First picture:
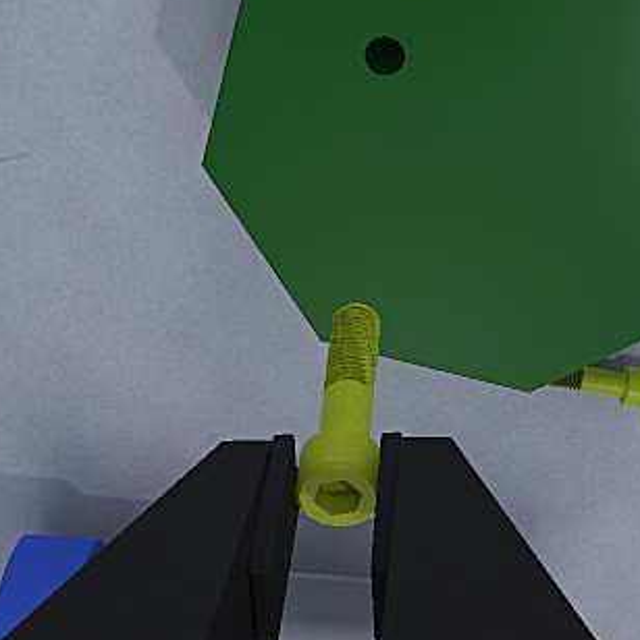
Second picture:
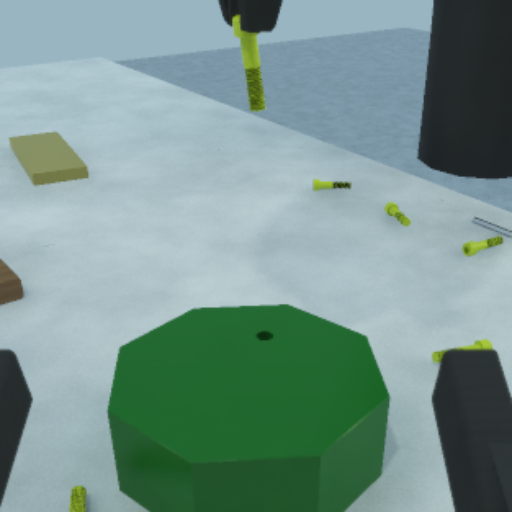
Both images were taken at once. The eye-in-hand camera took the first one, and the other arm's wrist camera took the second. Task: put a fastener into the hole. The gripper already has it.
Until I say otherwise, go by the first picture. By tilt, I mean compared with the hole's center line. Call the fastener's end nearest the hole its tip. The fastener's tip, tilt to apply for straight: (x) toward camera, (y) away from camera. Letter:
y

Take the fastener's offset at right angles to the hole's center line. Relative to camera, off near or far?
Far

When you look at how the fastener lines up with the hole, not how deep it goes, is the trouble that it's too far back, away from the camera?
Yes
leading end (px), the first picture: (356, 321)
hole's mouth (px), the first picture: (384, 56)
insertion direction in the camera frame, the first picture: [-0.01, -0.41, 0.91]
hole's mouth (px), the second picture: (264, 335)
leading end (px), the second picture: (257, 109)
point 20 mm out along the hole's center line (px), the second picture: (264, 274)
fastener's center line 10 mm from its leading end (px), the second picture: (252, 66)
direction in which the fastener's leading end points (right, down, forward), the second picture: [0.13, 0.82, 0.56]
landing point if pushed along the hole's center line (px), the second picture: (260, 337)
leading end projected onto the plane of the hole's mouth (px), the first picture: (387, 67)
